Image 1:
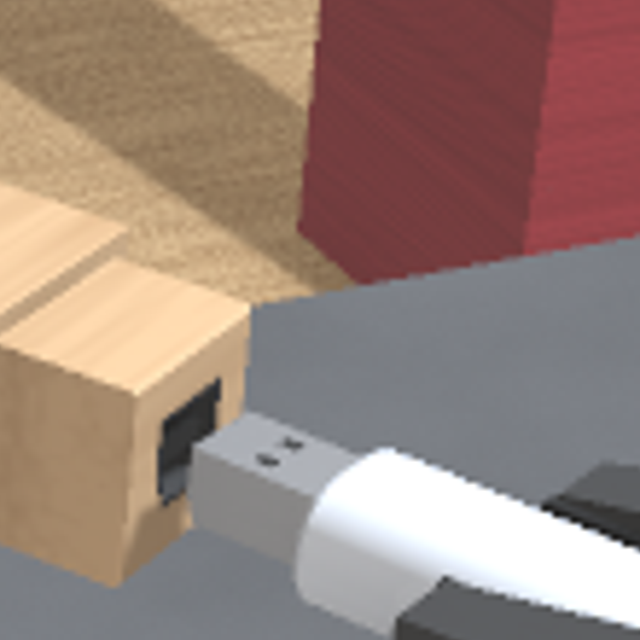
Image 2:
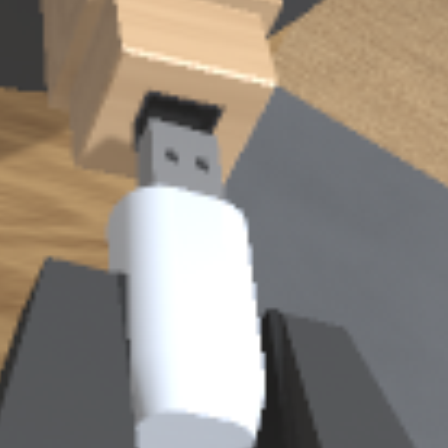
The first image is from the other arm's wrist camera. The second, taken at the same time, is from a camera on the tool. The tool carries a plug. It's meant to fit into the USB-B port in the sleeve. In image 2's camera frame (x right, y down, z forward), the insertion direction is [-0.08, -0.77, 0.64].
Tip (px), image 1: (213, 468)
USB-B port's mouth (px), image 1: (187, 445)
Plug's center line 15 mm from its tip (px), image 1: (375, 536)
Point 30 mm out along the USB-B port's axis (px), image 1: (528, 570)
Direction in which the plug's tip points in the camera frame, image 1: [-0.82, -0.31, 0.48]
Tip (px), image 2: (171, 149)
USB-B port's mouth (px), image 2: (173, 128)
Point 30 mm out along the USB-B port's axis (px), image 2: (206, 329)
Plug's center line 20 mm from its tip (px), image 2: (180, 279)
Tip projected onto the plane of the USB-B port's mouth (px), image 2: (169, 134)
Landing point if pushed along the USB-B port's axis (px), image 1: (185, 457)
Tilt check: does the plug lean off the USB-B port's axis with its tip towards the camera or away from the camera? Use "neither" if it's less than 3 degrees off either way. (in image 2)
neither
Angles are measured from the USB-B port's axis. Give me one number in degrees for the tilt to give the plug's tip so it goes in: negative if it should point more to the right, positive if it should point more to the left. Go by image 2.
+3°
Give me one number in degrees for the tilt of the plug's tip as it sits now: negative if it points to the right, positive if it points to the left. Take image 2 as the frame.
-3°
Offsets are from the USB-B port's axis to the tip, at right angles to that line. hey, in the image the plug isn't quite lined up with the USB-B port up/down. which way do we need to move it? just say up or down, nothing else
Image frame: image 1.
up
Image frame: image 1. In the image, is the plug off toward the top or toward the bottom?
Bottom
